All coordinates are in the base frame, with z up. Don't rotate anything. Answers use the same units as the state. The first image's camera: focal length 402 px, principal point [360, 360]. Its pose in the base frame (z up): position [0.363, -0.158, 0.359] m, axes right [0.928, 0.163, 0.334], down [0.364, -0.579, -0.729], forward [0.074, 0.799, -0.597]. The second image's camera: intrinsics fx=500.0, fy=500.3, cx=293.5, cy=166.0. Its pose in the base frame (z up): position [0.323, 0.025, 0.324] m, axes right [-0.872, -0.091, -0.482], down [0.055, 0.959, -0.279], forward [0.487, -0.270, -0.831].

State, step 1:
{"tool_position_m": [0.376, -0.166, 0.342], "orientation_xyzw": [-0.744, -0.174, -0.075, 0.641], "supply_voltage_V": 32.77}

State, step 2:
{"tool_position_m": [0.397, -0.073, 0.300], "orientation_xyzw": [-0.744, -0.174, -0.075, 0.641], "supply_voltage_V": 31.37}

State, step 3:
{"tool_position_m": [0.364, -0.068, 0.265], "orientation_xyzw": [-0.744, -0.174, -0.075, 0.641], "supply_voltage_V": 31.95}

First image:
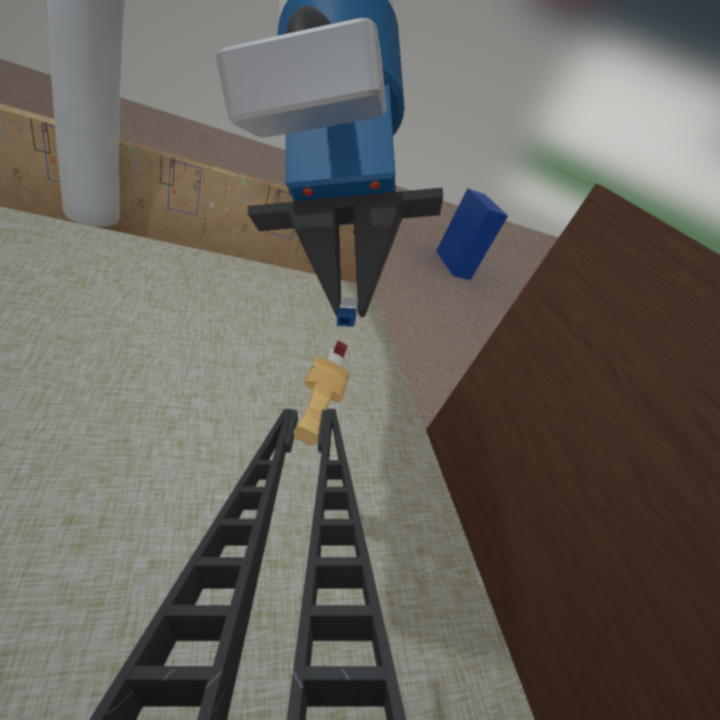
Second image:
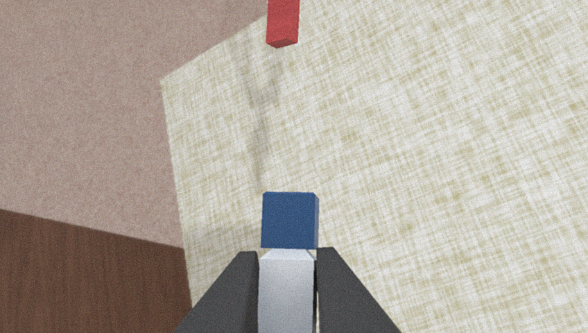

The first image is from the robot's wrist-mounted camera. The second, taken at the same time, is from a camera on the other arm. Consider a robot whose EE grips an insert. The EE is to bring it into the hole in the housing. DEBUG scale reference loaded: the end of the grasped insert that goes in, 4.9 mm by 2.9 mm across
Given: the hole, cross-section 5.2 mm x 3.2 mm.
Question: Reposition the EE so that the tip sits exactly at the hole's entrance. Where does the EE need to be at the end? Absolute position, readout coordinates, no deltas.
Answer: [0.362, -0.042, 0.261]
